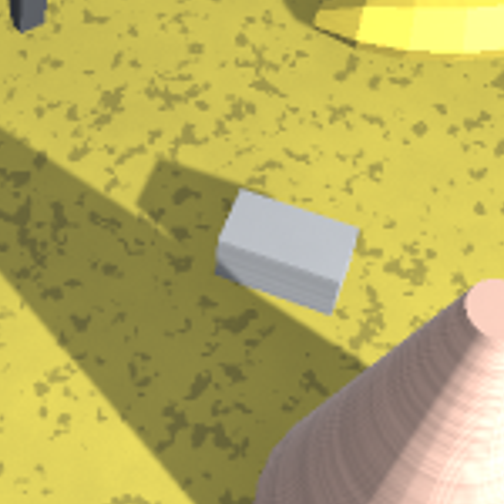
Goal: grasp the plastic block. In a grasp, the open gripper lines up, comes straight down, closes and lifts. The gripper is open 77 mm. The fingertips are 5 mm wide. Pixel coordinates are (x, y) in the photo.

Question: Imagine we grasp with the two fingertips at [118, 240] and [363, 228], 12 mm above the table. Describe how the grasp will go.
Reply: It slips out as the fingers close.
